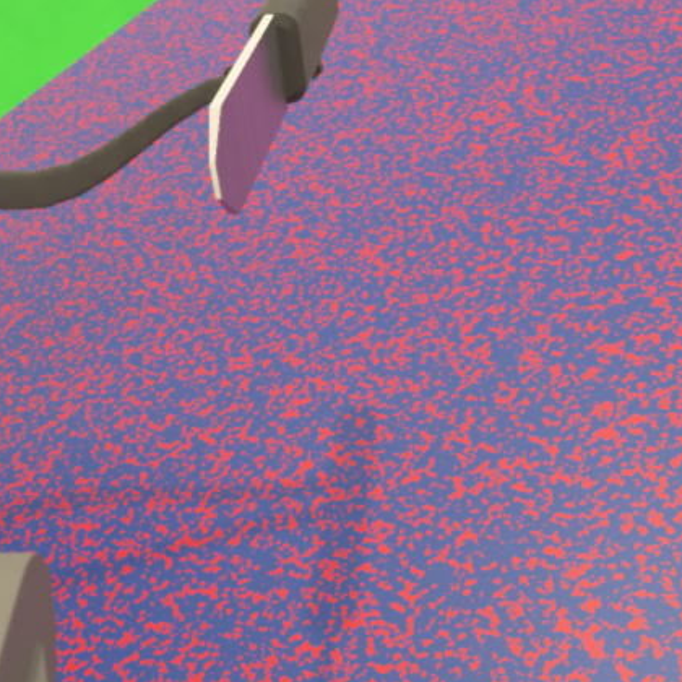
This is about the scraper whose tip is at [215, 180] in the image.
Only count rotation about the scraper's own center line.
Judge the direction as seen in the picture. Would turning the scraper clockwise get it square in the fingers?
No
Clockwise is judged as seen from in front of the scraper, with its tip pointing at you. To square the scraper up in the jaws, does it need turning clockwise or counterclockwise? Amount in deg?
Counterclockwise, 3 degrees
